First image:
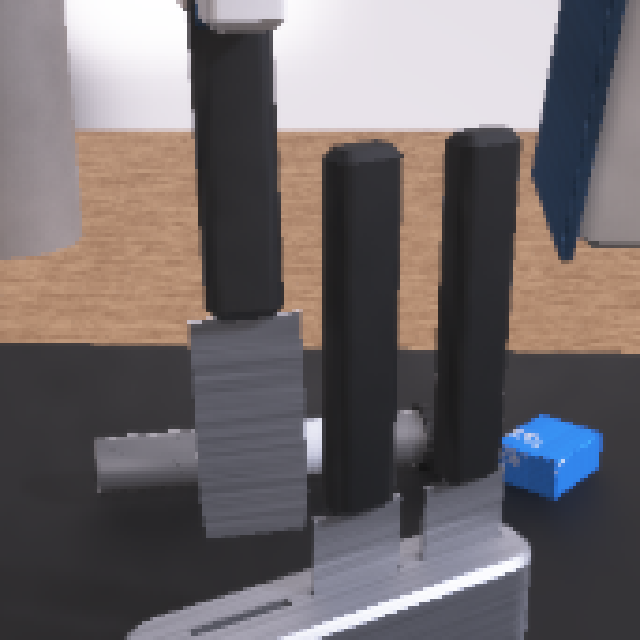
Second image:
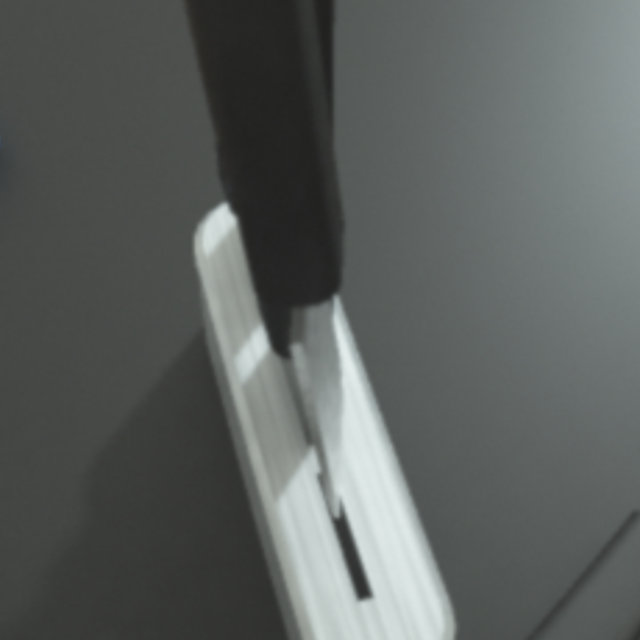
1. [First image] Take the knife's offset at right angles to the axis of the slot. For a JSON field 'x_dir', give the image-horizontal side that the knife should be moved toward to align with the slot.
left

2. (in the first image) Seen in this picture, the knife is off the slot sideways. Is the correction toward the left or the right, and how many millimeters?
Toward the left, 3.6 mm

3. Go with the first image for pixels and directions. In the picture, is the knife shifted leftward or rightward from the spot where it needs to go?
It's shifted rightward.

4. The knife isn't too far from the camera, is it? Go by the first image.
Yes, it is.

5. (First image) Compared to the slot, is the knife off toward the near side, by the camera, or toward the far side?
Toward the far side, 1.5 mm.

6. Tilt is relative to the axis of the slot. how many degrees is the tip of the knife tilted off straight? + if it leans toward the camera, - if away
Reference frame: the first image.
+5.6°

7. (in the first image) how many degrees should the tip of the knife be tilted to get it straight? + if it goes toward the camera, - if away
-5.6°

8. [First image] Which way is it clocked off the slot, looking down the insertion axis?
Clockwise

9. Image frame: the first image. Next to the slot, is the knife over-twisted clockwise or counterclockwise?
clockwise
